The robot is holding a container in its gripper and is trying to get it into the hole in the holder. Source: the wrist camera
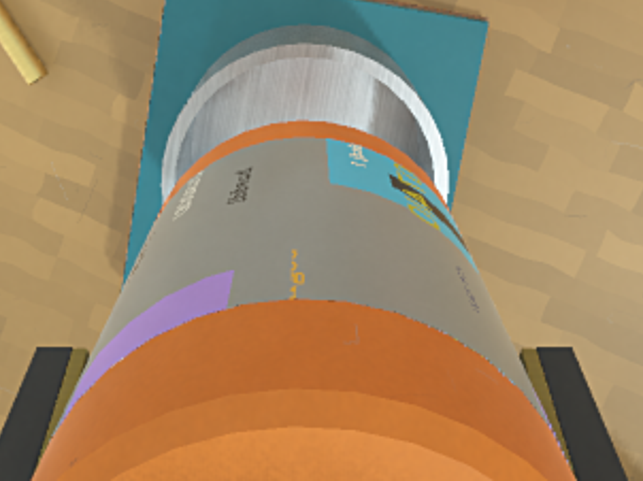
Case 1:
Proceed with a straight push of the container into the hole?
Yes. It's lined up and straight, so push it straight in.
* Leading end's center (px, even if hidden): [305, 268]
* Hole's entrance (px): [304, 184]
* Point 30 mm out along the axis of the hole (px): [304, 240]
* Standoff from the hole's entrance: 0.043 m
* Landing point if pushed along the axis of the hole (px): [305, 182]
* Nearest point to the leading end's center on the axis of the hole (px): [304, 271]
